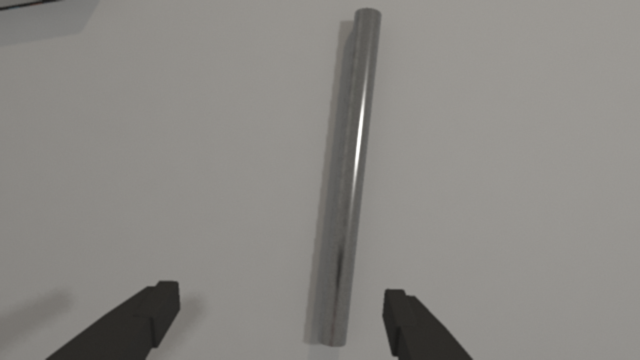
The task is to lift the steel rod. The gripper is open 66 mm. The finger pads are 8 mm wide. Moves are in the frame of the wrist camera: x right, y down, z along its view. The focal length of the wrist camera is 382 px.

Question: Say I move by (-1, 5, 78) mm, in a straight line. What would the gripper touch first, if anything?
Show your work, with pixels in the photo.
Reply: Path of the gripper's tip: (281, 299) to (295, 263)
Height above the table: 122 mm to 43 mm
Nothing is in the way.
Answer: Nothing

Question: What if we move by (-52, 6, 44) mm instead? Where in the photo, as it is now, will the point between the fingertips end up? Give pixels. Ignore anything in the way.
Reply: (174, 280)

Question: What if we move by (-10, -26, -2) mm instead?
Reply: (249, 218)
